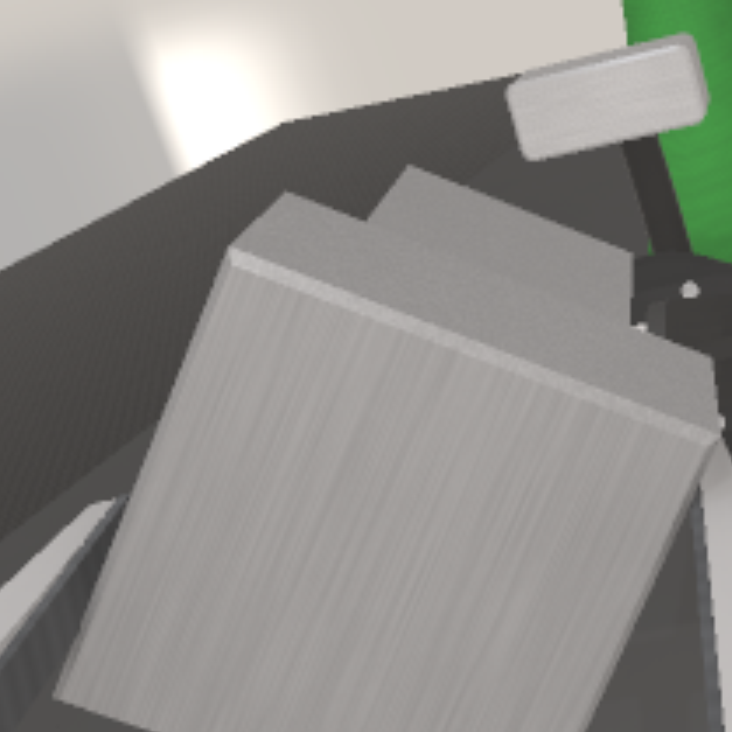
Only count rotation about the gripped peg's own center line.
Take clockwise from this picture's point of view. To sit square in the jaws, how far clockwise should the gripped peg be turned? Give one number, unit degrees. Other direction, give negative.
-29
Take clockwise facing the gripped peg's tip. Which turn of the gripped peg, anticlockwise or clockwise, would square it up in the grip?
Clockwise
